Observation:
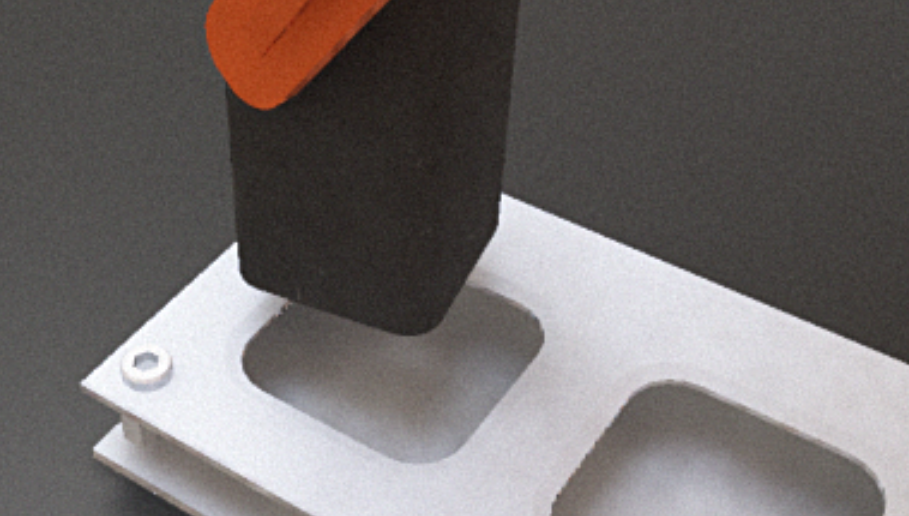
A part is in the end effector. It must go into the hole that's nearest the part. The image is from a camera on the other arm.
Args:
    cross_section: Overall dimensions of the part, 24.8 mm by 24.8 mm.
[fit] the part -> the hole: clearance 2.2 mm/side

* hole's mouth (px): (393, 340)
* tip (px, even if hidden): (370, 248)
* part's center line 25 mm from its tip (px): (372, 69)
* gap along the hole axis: 7.7 mm
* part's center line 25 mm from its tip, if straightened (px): (375, 71)
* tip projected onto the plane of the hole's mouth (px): (369, 295)

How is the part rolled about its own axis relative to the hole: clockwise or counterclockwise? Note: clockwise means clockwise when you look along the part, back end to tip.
counterclockwise

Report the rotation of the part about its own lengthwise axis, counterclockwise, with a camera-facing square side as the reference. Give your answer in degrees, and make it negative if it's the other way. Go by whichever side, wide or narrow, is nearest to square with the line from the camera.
-24

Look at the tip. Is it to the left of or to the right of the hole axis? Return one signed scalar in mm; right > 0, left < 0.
-3.1

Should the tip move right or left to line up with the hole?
right

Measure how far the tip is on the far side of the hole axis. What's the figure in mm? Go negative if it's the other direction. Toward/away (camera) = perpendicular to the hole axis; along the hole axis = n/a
7.4

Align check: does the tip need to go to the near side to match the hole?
yes
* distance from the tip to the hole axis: 8.0 mm
